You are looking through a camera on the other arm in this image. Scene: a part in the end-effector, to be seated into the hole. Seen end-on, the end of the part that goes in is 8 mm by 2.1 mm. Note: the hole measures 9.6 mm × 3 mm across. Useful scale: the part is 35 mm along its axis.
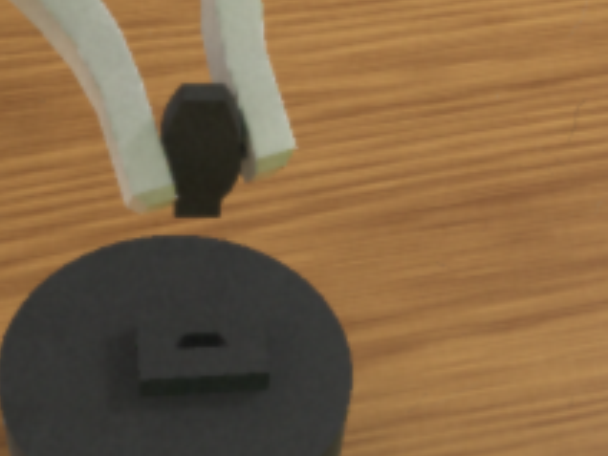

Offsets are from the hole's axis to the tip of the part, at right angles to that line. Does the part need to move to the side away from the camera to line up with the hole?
No
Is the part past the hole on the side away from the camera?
Yes
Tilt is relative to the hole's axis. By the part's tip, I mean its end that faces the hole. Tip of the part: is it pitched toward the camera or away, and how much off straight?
Away, 16°
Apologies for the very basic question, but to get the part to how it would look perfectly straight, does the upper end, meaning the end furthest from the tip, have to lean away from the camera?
Yes
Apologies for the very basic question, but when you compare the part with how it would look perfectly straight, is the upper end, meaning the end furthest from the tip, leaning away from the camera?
No
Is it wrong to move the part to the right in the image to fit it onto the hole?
No
